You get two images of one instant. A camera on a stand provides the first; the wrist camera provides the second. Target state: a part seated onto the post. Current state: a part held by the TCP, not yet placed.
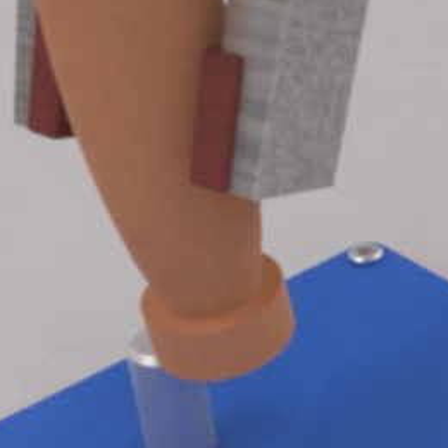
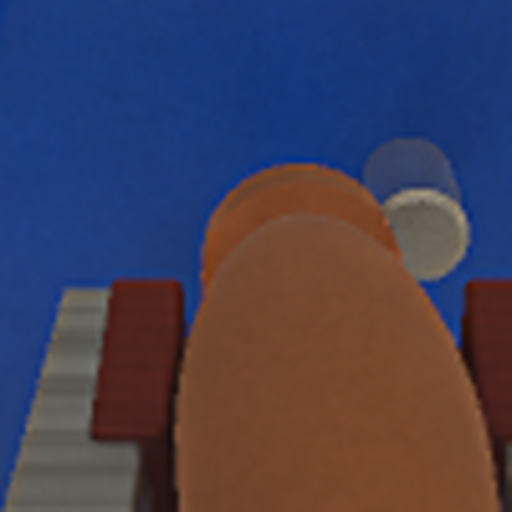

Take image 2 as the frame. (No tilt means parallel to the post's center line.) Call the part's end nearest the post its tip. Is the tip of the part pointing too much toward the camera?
No
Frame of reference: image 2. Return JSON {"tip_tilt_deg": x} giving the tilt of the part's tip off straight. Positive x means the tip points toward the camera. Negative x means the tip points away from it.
{"tip_tilt_deg": -5}
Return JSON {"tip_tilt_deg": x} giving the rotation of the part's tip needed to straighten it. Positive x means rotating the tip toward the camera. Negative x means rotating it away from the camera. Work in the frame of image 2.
{"tip_tilt_deg": 5}
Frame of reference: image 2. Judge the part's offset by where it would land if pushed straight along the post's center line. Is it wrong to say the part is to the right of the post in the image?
Yes
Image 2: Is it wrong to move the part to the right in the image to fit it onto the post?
No
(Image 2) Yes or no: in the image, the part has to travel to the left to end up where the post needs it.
No
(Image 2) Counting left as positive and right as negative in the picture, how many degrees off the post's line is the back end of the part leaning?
-3°
